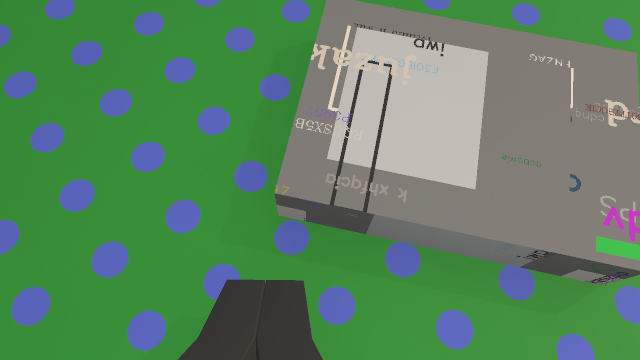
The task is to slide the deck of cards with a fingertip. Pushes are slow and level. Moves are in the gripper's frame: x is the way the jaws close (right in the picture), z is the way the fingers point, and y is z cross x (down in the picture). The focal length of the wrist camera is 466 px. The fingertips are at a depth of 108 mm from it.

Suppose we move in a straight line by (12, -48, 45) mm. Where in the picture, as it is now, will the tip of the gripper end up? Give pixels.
(319, 61)

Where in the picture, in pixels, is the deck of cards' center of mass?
(458, 133)

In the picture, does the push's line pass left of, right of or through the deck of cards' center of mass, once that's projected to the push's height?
Left of it

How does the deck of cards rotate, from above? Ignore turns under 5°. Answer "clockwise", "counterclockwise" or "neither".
clockwise
